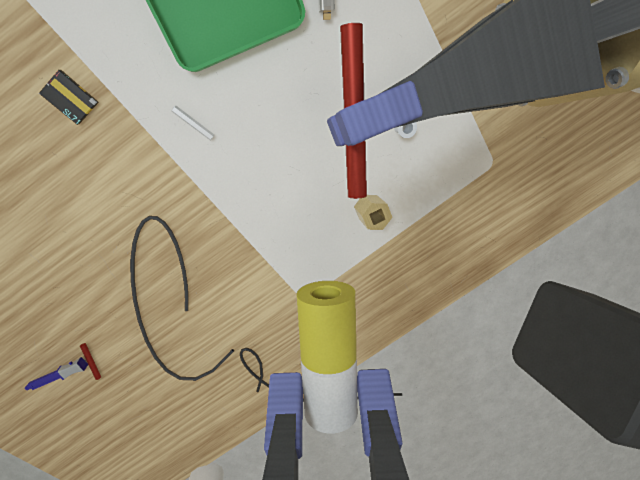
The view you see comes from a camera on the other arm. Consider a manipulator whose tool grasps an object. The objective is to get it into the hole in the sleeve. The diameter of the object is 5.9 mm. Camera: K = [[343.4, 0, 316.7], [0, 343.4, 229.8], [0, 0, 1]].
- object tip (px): (357, 196)
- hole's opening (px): (325, 292)
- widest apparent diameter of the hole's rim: 29 px
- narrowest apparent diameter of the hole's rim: 12 px
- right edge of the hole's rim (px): (340, 291)
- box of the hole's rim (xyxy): [311, 286, 340, 298]
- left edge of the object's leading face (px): (347, 196)
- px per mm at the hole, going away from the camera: 1.5
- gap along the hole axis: 24.2 mm
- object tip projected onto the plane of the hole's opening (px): (358, 271)

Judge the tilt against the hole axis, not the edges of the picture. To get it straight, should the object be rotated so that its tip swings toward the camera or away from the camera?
Toward the camera

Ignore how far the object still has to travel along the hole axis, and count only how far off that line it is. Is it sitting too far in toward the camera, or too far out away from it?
Too far out away from it

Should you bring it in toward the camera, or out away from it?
In toward the camera

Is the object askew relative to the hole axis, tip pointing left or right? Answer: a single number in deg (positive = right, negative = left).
1

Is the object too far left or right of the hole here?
right
